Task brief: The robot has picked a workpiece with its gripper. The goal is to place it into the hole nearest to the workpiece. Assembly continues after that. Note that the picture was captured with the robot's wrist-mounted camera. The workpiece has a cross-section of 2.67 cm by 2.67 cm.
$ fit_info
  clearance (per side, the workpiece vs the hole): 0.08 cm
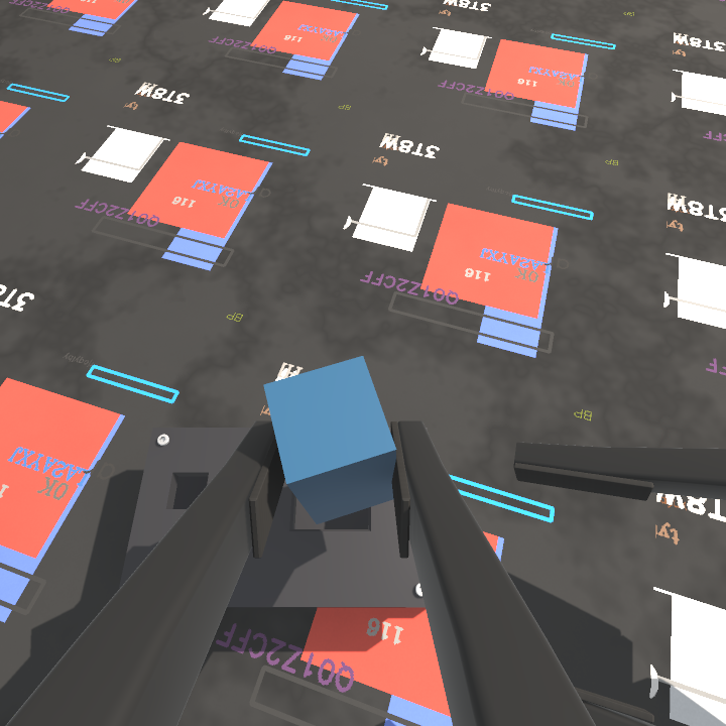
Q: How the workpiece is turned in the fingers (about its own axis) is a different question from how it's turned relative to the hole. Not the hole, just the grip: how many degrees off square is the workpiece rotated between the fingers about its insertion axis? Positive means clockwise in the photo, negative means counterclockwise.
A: -17.2°
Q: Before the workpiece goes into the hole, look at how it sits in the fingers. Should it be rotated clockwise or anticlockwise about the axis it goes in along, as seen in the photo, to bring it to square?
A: It should be rotated clockwise.
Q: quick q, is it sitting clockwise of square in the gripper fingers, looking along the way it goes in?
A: no
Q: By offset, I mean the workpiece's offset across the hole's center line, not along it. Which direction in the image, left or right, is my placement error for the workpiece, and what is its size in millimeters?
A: Right, 5.8 mm
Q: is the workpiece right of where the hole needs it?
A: yes
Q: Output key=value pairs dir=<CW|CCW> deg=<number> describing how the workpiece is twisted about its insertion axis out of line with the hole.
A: dir=CCW deg=17.2
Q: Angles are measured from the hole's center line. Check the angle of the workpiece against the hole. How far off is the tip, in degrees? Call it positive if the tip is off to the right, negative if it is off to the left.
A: +2.5°
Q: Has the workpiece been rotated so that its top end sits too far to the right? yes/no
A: no
